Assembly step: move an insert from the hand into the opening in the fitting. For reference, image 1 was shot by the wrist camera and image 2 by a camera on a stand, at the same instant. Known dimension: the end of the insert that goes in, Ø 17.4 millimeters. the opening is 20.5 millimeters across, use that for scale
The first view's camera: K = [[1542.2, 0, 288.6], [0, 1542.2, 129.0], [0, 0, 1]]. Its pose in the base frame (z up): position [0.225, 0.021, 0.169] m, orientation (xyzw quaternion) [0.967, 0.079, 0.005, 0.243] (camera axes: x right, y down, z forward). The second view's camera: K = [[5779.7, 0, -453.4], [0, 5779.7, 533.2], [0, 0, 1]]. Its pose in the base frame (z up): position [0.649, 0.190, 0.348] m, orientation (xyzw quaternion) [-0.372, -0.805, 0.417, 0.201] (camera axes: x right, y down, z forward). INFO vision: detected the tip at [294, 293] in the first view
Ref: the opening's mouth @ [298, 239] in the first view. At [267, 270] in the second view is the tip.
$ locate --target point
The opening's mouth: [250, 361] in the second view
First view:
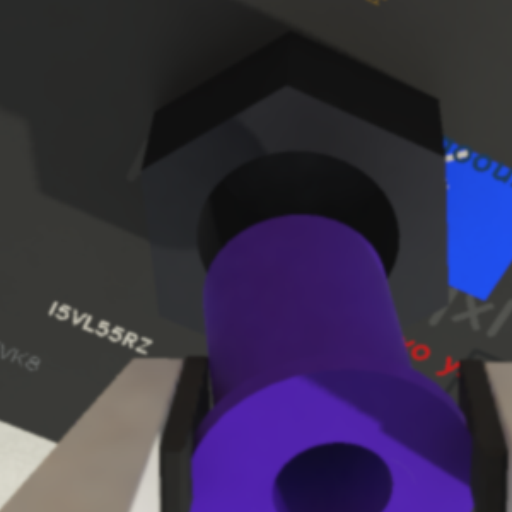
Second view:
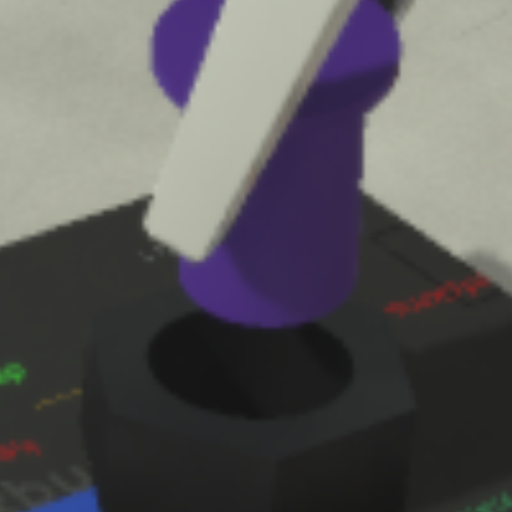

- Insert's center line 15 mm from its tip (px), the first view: [313, 391]
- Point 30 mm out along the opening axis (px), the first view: [289, 430]
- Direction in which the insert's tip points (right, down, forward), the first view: [-0.10, -0.47, 0.88]
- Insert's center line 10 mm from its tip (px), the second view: [270, 189]
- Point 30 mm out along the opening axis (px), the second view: [276, 99]
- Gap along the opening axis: 0.011 m
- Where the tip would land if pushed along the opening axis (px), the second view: [258, 363]
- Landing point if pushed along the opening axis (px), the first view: [297, 232]
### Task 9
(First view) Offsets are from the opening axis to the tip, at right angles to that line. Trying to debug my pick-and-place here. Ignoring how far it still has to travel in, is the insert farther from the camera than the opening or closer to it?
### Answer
Closer
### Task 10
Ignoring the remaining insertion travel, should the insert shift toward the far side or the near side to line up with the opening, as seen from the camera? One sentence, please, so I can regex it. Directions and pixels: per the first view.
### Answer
It should shift toward the far side.
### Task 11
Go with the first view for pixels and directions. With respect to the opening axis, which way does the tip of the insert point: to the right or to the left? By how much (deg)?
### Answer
8° left
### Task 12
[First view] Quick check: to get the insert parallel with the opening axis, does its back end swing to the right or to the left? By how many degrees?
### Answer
8° left
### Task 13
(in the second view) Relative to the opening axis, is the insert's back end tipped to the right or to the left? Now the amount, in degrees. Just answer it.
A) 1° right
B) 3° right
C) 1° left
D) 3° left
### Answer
D
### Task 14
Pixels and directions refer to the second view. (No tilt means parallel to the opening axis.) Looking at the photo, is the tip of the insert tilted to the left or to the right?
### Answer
To the right.
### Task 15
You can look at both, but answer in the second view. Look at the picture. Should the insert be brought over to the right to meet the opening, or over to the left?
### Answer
left
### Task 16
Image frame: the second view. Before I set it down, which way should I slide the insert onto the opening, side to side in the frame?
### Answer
Left
